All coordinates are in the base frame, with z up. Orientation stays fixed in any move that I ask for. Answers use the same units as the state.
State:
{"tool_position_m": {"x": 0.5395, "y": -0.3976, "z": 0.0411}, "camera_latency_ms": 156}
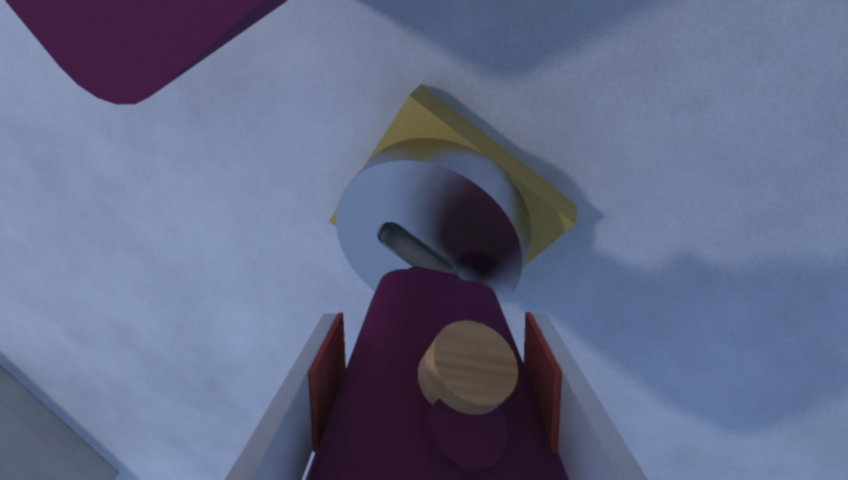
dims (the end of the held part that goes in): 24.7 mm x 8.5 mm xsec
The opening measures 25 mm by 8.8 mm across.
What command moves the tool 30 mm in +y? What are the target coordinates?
{"x": 0.5395, "y": -0.3676, "z": 0.0411}
